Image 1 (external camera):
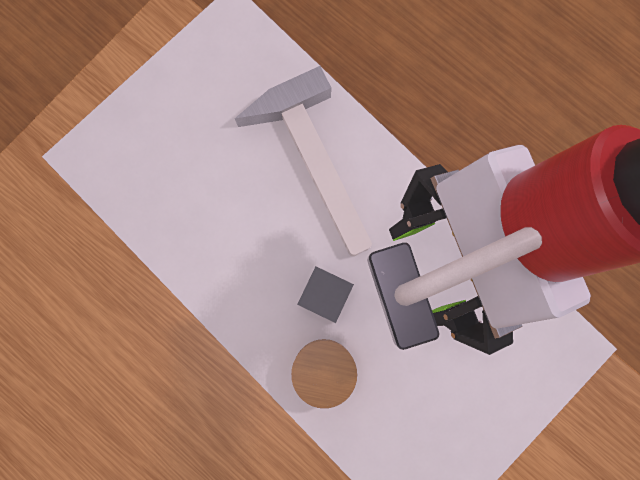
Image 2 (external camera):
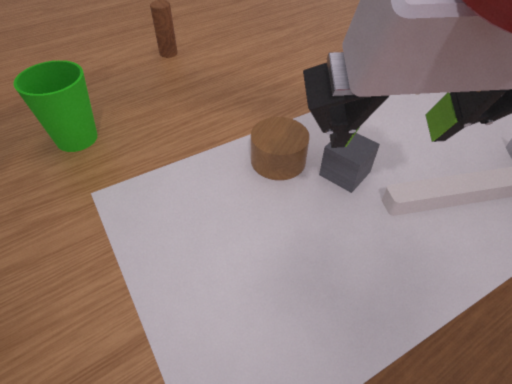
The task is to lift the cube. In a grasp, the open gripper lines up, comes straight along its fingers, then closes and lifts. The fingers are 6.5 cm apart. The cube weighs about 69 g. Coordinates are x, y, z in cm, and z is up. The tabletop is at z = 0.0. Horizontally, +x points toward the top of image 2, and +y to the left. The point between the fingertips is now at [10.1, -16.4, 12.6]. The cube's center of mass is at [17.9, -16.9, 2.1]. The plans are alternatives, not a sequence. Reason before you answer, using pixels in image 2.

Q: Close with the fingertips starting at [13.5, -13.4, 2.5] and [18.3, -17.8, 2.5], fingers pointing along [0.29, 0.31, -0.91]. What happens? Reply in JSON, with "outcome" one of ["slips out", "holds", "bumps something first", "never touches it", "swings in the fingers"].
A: Open fingertips: [321, 187] and [356, 155]
Their height above the table: 2.5 cm
Way in: a finger hits the cube at [373, 150].
Answer: {"outcome": "bumps something first"}

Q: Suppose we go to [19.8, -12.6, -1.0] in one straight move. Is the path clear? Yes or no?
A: Path of the gripper's tip: [386, 130] to [304, 167]
Height above the table: 12.6 cm to -1.0 cm
After 10.2 cm, a finger hits the cube at [362, 162].
Answer: No

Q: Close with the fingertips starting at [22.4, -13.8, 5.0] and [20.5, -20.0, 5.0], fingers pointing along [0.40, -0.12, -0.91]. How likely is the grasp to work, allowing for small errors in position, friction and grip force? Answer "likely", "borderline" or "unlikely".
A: Open fingertips: [319, 113] and [378, 124]
Their height above the table: 5.0 cm
Way in: clear.
Between the pads: nothing. They close 0.3 cm short of it.
Answer: unlikely

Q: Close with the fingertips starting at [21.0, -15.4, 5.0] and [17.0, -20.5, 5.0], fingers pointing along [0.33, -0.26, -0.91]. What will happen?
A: Open fingertips: [334, 120] and [390, 145]
Their height above the table: 5.0 cm
Way in: clear.
Between the pads: nothing. They close 0.3 cm short of it.
Answer: The fingers miss it, and close on air.
